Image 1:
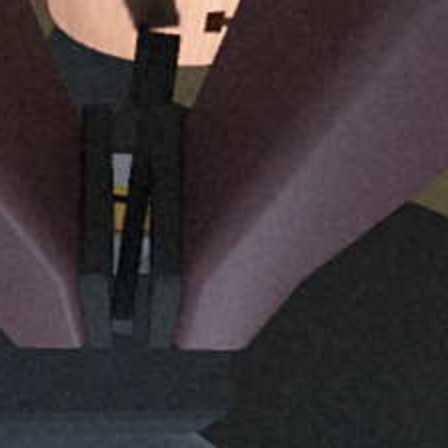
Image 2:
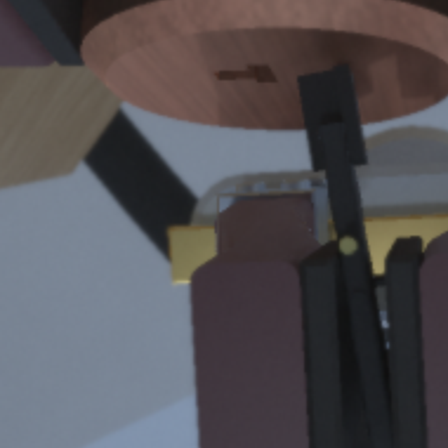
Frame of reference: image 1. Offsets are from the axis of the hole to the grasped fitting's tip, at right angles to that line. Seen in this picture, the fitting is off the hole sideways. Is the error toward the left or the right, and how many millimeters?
Toward the left, 7.0 mm
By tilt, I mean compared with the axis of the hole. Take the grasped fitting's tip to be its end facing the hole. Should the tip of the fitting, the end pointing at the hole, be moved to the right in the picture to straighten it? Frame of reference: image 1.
No
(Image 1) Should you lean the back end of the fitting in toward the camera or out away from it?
away
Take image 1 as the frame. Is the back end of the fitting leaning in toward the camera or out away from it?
toward
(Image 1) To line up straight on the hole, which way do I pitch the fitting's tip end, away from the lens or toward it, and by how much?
Toward the lens, 8°
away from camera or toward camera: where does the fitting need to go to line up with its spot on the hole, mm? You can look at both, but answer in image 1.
toward camera, 1.0 mm
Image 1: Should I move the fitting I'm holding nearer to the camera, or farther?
I should move it nearer.
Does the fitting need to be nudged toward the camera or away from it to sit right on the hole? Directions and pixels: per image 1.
Toward it
